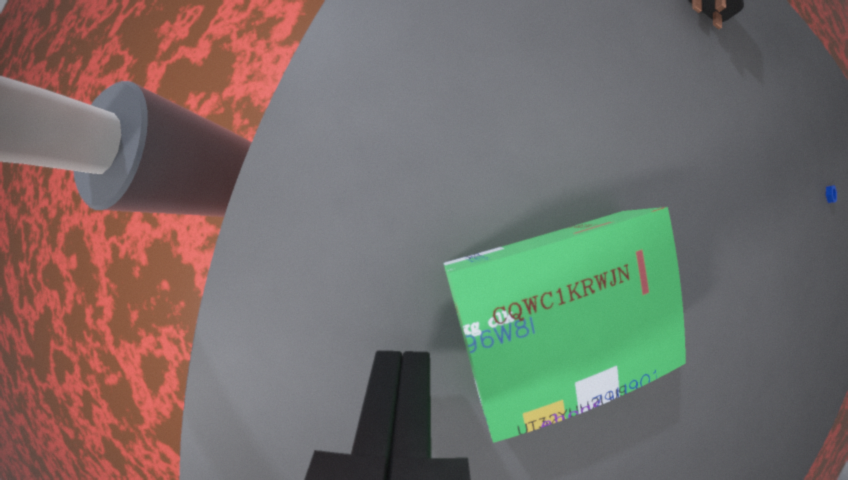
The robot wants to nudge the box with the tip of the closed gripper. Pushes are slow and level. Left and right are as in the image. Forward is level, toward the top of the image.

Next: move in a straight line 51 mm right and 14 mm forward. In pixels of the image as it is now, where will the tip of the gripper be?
[510, 339]

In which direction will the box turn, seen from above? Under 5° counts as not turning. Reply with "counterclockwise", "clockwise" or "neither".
neither
